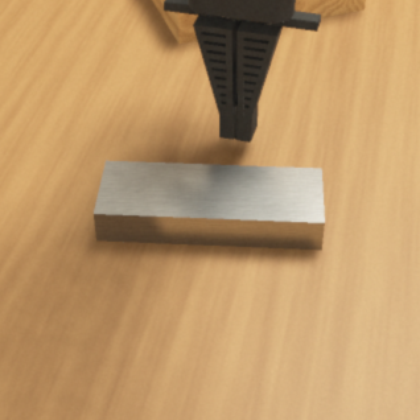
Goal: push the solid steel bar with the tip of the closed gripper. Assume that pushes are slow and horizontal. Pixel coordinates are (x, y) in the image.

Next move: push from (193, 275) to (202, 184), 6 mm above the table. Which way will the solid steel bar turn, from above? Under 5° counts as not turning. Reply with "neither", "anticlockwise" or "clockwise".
clockwise
